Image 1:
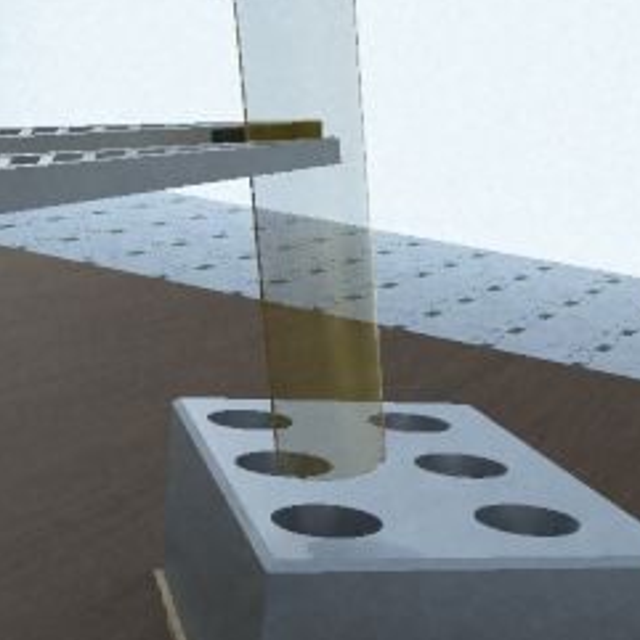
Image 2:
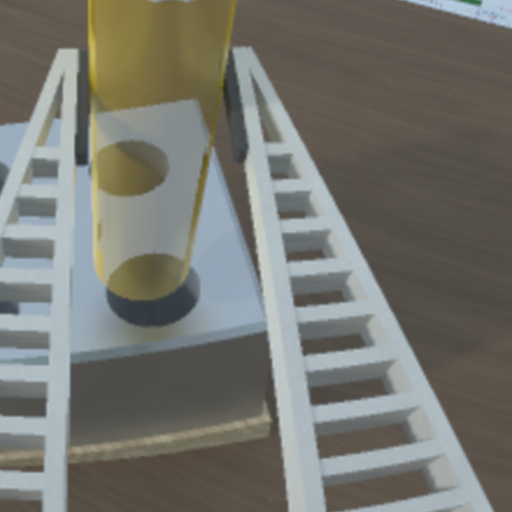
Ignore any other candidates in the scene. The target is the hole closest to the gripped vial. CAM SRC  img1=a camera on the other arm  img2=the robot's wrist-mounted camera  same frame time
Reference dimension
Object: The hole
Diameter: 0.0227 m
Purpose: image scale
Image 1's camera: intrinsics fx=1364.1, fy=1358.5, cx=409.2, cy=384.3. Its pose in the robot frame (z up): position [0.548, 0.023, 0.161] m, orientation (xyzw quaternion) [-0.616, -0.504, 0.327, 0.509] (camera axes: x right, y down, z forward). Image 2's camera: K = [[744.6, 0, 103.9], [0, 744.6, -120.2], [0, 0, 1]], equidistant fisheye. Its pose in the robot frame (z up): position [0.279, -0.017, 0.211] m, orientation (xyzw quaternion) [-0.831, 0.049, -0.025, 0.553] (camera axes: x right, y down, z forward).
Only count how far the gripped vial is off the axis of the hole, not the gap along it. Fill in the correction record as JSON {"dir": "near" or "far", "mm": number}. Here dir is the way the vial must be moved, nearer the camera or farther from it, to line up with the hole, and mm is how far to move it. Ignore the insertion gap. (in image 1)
{"dir": "near", "mm": 2.0}
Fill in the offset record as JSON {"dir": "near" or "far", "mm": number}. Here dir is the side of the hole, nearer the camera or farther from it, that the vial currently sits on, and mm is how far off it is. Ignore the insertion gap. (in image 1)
{"dir": "far", "mm": 2.0}
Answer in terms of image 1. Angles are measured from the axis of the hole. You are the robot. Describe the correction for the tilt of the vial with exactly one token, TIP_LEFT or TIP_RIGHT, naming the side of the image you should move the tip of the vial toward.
TIP_LEFT
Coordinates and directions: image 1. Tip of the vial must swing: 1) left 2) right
1
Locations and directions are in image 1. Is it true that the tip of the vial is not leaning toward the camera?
Yes
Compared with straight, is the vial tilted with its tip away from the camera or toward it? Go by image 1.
It's tilted with its tip away from the camera.
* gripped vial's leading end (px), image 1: (331, 462)
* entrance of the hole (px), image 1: (327, 520)
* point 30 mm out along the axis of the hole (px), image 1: (338, 374)
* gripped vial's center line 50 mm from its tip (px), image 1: (311, 217)
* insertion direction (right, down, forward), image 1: [-0.09, 0.98, 0.19]
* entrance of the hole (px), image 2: (153, 289)
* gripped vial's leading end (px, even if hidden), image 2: (142, 260)
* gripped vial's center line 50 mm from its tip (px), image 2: (152, 129)
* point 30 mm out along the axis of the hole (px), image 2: (146, 209)
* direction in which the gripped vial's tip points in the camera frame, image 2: [0.00, 0.84, 0.54]
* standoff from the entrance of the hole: 11.6 mm
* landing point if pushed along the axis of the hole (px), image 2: (144, 288)
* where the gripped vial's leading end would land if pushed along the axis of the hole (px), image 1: (327, 517)
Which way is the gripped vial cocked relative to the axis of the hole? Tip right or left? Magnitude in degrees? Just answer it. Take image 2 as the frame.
left, 5 deg
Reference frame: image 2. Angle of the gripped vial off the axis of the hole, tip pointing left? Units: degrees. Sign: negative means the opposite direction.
+5
